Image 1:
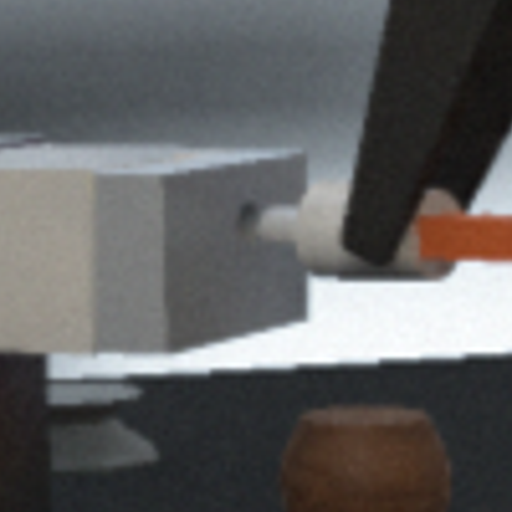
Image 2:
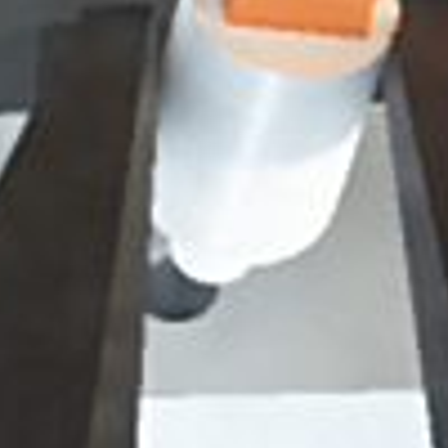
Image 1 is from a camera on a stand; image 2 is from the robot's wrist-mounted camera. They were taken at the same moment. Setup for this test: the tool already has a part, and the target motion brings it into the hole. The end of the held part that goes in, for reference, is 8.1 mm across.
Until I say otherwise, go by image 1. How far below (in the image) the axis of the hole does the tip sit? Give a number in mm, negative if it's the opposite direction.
0.4
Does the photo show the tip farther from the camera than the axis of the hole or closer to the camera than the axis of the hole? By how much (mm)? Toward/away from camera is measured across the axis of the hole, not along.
3.6 mm closer
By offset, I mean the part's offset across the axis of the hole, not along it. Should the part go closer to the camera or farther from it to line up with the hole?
Farther
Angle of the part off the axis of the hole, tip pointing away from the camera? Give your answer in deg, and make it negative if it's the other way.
13
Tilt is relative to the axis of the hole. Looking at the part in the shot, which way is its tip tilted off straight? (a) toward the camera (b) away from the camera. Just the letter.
b
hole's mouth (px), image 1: (248, 224)
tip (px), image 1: (271, 227)
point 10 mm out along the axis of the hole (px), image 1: (294, 226)
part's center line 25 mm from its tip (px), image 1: (376, 232)
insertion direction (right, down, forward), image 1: [-0.85, 0.03, 0.52]
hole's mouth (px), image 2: (177, 283)
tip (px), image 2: (210, 246)
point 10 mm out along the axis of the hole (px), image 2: (170, 230)
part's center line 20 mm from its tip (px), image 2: (248, 130)
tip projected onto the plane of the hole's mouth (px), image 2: (213, 282)
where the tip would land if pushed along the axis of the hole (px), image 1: (239, 226)
